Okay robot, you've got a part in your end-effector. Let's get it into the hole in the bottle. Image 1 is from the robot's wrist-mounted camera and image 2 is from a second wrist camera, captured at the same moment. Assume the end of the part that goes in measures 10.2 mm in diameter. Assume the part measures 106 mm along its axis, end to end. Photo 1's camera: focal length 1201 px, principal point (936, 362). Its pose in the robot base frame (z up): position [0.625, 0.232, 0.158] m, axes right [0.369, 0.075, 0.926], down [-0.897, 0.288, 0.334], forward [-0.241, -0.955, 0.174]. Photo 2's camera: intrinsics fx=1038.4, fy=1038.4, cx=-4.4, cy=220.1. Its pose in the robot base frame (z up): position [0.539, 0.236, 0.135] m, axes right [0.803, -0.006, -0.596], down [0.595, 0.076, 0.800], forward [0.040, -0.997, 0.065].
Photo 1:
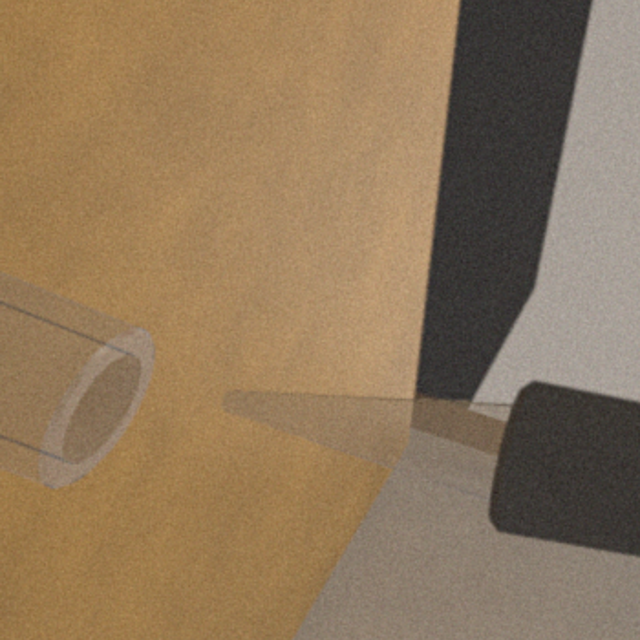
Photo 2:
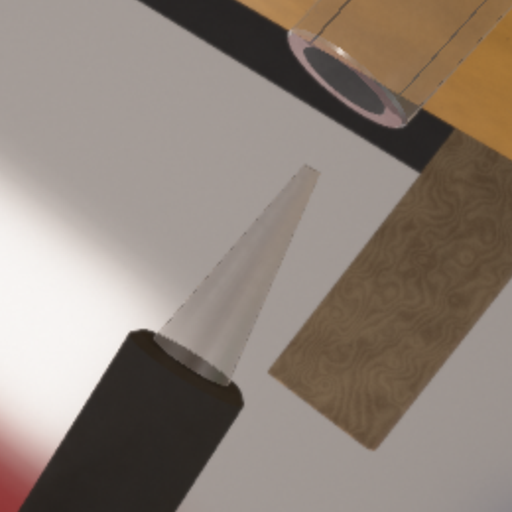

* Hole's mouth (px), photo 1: (103, 408)
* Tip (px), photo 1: (226, 400)
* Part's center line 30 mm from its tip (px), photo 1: (544, 460)
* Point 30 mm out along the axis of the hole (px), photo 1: (414, 530)
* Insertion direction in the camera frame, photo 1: [-0.89, -0.41, -0.19]
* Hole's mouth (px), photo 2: (343, 81)
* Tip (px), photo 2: (312, 168)
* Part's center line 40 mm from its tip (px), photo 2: (129, 457)
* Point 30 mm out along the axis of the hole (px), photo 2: (162, 281)
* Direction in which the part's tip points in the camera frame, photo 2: [0.50, -0.85, -0.14]
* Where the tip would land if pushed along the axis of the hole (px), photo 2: (367, 108)
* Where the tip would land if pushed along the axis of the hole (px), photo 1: (129, 361)
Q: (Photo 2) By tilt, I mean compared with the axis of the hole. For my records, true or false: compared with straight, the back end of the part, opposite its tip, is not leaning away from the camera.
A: False
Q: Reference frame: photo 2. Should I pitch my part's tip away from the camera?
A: Yes.
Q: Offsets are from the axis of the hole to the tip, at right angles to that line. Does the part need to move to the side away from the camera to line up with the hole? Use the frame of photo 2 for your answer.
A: No
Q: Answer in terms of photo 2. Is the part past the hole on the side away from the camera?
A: Yes
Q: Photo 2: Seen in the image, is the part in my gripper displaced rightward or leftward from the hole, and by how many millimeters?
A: Rightward, 4 mm
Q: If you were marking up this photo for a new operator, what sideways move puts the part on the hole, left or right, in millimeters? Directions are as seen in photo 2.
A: Left, 4 mm
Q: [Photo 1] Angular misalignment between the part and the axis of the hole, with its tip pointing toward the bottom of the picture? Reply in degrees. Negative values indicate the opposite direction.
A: 12
